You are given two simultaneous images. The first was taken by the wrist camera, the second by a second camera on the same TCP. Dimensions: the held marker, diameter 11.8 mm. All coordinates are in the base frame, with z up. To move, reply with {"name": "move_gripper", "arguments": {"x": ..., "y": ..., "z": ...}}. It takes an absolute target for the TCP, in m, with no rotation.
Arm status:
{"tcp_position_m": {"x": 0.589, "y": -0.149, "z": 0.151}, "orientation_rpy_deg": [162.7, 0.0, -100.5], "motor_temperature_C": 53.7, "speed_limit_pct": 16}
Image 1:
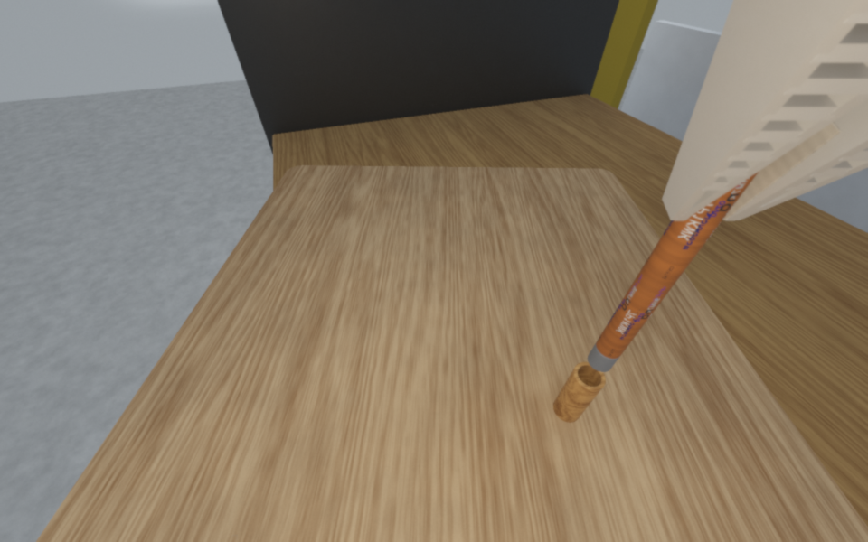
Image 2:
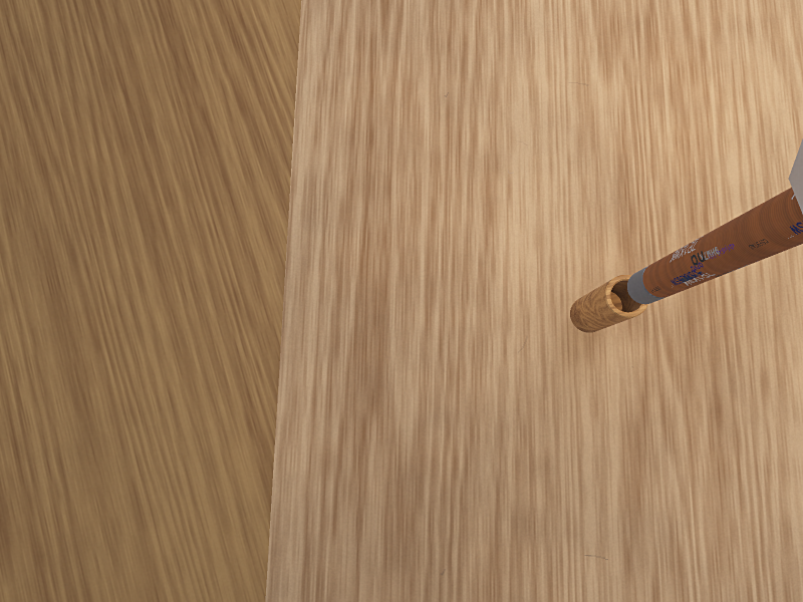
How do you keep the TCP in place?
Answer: {"name": "move_gripper", "arguments": {"x": 0.589, "y": -0.149, "z": 0.151}}

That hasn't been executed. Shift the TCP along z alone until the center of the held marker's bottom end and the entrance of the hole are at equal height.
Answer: {"name": "move_gripper", "arguments": {"x": 0.589, "y": -0.149, "z": 0.137}}
